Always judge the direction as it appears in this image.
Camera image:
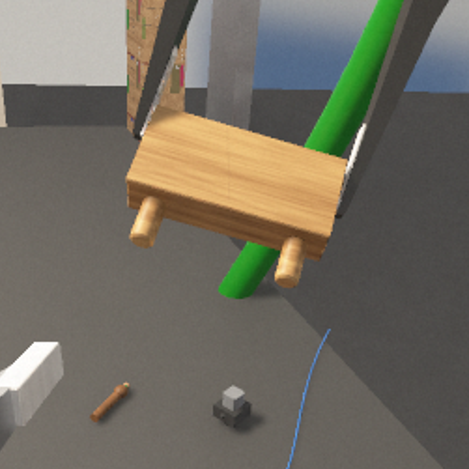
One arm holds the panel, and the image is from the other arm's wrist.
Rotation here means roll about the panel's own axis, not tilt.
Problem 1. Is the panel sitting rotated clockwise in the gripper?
no
